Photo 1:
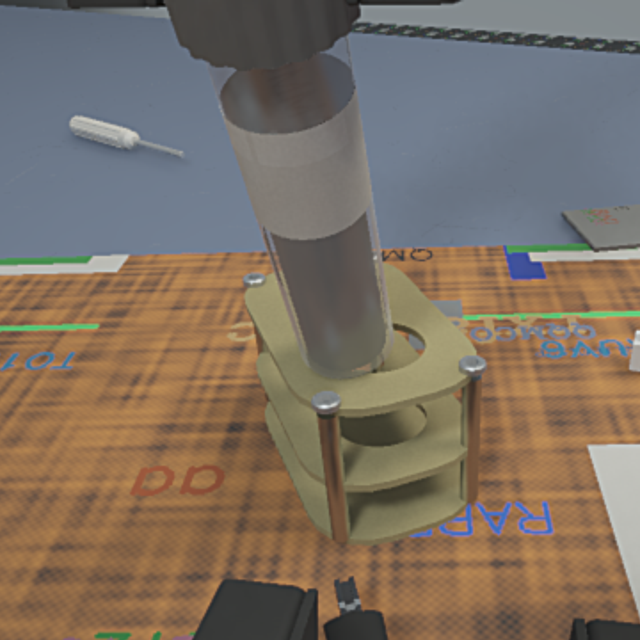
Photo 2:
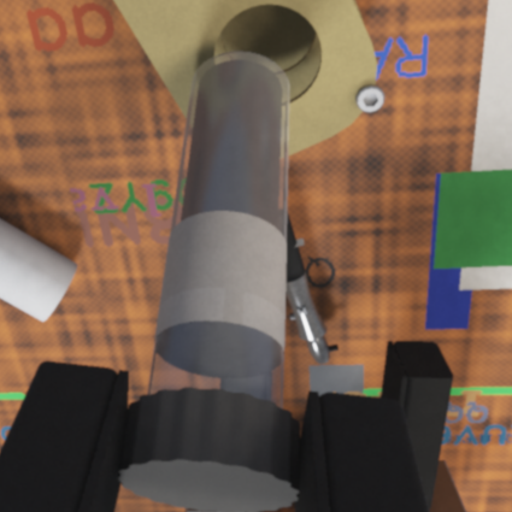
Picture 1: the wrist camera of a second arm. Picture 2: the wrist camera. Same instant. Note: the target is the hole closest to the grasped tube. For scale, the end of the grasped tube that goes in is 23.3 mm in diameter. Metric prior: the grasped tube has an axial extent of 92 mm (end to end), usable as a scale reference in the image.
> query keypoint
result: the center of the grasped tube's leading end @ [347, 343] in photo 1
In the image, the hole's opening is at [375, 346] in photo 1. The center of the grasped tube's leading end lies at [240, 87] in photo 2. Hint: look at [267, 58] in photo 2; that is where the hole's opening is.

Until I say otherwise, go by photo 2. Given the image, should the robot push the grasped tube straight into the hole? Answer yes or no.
No. Swing the grasped tube's tail end 21.5° towards the camera, pivoting on its tip. Move the grasped tube 5.9 mm right and 5.9 mm towards the camera. Then push it straight in.
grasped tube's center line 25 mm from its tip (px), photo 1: [330, 271]
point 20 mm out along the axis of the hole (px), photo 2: [266, 90]
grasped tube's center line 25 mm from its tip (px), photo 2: [233, 167]
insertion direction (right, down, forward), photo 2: [0.11, -0.53, 0.84]
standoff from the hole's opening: 4.0 mm
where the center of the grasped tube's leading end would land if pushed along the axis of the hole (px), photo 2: [241, 80]
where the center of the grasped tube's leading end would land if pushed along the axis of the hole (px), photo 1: [348, 357]
